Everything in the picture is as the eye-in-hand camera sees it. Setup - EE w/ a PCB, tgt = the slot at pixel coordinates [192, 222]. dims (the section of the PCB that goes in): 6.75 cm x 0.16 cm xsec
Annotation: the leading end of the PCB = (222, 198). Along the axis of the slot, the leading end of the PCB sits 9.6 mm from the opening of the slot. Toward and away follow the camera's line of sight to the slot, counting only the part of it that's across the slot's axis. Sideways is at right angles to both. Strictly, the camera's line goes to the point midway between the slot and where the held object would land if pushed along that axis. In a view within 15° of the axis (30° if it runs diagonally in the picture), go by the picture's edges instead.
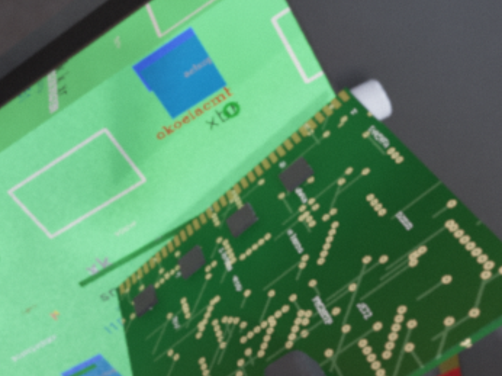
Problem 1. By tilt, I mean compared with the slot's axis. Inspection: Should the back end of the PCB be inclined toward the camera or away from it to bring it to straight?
The back end should be inclined 2.2° away from the camera.
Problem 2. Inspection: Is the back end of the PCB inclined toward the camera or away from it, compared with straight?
The back end is inclined 2.2° toward the camera.
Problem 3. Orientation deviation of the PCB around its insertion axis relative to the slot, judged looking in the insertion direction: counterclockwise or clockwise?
counterclockwise
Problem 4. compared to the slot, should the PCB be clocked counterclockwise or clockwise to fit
clockwise
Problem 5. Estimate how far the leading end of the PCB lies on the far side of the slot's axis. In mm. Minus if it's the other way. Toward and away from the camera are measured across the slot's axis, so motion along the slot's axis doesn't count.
-11.0
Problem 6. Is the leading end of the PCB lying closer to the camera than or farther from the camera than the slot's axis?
Closer
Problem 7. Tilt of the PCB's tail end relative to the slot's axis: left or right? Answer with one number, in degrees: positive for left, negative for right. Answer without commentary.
-1.8
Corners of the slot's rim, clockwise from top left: (79, 281), (317, 147), (321, 153), (84, 286)
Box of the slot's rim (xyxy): [79, 147, 321, 286]
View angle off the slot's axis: 37.9°
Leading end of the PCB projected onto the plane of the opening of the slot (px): (213, 175)
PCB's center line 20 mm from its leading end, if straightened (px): (244, 253)
